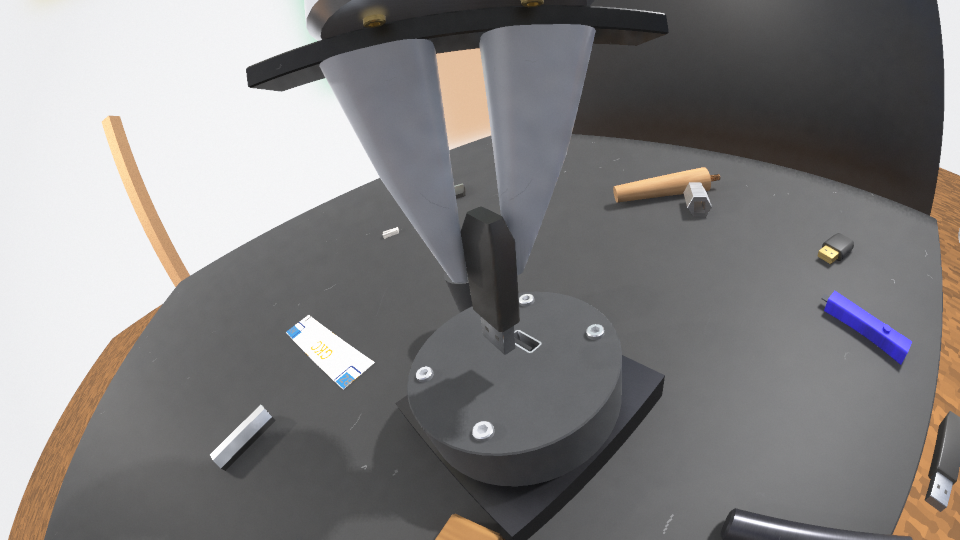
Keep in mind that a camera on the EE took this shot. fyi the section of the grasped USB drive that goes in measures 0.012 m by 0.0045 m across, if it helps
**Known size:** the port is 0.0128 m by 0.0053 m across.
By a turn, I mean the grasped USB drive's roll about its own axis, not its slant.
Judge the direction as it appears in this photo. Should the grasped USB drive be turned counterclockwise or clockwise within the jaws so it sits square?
Clockwise
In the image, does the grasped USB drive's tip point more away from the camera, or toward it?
Away
